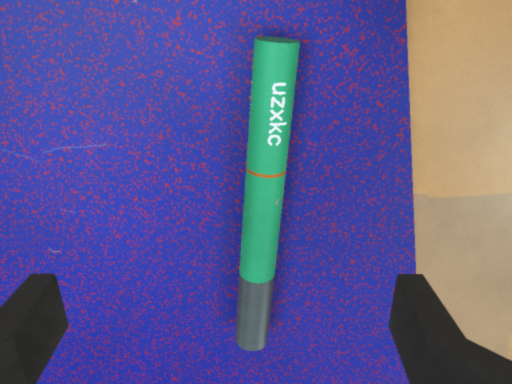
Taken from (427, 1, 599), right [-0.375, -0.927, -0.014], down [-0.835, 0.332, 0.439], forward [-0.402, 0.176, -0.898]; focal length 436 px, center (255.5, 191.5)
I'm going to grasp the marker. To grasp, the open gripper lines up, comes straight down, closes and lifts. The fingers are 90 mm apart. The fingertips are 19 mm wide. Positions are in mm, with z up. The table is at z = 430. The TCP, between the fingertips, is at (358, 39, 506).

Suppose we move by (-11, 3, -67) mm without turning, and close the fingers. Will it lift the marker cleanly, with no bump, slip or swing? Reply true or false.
true

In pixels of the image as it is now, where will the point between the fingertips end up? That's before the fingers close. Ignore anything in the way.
(242, 215)

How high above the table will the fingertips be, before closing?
8 mm
